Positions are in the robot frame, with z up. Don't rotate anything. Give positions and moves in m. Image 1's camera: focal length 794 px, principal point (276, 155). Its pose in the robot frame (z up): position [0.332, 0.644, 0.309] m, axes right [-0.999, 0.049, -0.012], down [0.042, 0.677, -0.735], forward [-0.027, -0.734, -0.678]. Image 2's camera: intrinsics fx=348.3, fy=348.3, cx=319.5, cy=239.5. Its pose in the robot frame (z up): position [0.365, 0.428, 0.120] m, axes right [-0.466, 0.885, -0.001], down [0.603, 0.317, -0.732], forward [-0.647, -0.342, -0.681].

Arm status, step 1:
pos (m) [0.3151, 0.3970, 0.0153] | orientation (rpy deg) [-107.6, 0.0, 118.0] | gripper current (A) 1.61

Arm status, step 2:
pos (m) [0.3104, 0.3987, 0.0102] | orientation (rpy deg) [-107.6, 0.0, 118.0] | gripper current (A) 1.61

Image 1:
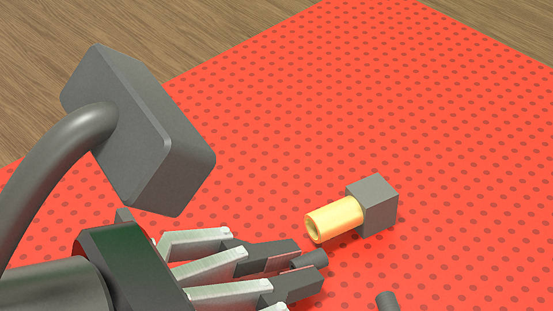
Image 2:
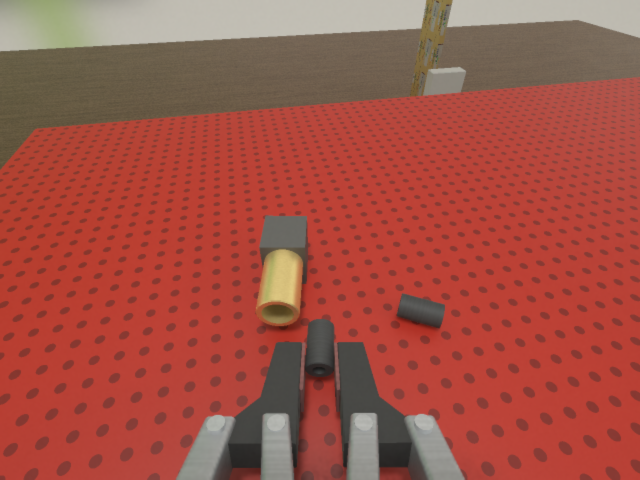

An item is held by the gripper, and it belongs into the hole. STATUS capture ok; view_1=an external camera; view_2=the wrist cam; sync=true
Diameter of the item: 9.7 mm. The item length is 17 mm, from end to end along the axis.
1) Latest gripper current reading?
1.61 A

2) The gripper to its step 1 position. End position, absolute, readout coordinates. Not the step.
[0.3151, 0.3970, 0.0153]

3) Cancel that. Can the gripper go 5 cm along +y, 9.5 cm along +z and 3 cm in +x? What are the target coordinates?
[0.3404, 0.4487, 0.1052]
